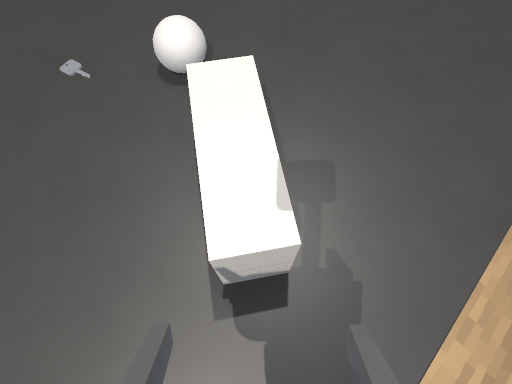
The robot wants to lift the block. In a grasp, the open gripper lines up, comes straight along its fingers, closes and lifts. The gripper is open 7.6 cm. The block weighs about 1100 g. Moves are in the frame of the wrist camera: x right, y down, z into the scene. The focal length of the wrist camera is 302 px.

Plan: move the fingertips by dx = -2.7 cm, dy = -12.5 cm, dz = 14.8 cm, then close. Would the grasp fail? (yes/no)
yes

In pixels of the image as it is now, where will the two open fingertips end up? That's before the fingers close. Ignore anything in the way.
(186, 123) and (269, 123)

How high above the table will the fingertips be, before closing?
8.3 cm
